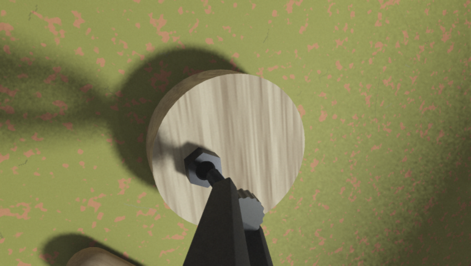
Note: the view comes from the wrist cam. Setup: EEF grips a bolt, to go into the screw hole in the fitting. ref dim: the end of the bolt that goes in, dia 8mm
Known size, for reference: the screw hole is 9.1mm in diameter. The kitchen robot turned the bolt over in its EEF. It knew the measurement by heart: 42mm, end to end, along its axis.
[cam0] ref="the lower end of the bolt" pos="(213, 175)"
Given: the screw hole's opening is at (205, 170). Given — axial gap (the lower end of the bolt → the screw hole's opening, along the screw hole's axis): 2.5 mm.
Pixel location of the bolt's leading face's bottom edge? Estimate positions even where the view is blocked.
(213, 181)
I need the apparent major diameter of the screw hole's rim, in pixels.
18 px
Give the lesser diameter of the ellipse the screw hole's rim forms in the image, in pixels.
15 px
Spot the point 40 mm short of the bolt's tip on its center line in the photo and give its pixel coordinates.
(241, 215)
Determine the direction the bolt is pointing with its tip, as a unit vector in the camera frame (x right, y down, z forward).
[-0.35, -0.29, 0.89]
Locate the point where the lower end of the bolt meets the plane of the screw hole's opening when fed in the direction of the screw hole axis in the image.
(211, 173)
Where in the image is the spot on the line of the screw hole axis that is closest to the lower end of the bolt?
(206, 172)
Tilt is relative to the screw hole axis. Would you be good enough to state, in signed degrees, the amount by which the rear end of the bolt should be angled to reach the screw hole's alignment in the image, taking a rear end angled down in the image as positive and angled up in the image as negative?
-2°
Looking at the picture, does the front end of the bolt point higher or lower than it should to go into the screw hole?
higher
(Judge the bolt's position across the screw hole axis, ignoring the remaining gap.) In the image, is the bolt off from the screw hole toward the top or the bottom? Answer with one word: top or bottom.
bottom
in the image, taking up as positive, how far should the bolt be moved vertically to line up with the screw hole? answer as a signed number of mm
+2 mm
